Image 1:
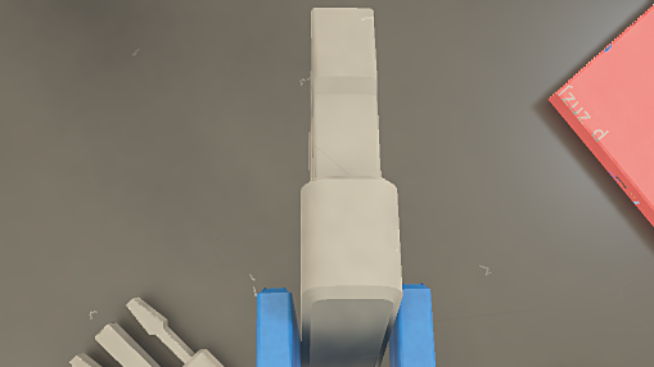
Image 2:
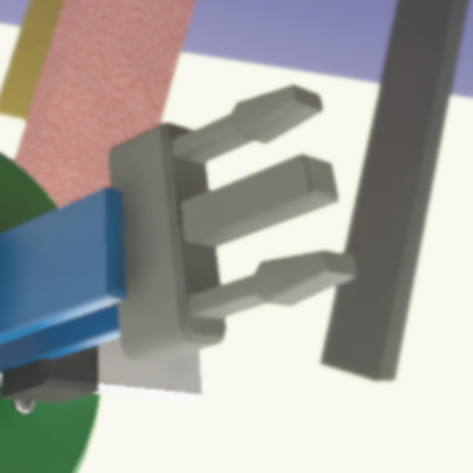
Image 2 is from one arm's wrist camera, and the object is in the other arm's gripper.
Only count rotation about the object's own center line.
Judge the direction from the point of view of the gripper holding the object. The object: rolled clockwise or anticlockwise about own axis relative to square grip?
Clockwise

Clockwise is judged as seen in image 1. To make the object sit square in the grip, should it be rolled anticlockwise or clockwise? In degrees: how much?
Anticlockwise, 4°
